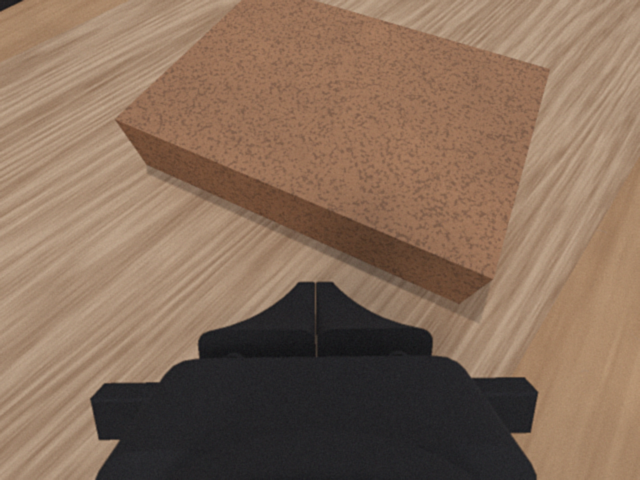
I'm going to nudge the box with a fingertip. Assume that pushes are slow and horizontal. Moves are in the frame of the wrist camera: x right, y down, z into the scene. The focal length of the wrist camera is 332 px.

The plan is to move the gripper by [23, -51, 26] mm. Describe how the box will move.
It slides, and turns counterclockwise by about 10° (seen from above).

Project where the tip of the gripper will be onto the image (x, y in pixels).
[366, 181]

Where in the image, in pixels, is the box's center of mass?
[342, 118]
